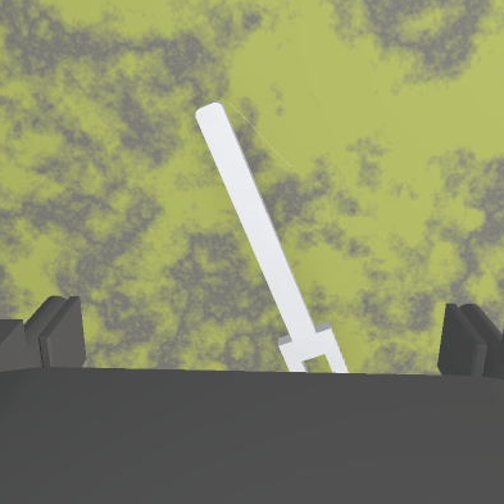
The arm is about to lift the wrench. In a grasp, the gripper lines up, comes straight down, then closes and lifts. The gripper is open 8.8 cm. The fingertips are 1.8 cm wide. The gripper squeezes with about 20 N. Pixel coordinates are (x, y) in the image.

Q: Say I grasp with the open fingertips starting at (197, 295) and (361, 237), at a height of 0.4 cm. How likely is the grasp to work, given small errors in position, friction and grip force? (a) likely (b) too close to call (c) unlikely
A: a
